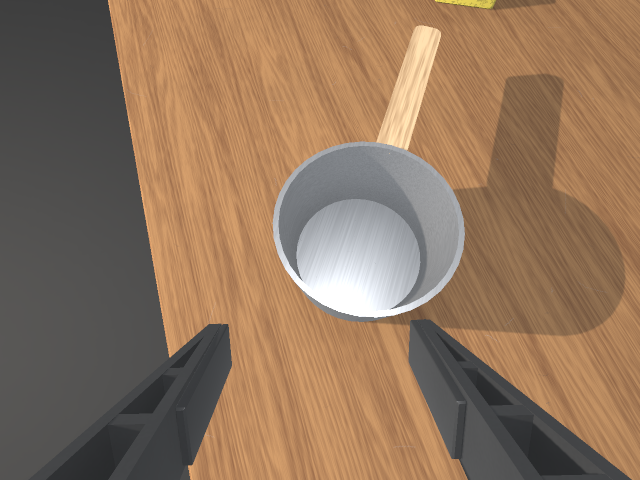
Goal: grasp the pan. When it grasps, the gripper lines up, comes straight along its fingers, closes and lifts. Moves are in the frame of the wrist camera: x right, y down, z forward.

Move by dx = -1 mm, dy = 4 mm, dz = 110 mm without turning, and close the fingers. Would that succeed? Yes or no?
No

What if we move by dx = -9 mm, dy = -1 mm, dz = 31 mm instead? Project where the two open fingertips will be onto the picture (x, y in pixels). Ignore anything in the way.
(227, 320) and (369, 317)

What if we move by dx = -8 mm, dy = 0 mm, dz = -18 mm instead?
(188, 363) and (397, 358)

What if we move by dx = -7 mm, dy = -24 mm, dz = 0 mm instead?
(209, 274) and (388, 271)

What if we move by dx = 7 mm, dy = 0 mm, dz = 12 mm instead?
(256, 335) and (419, 332)
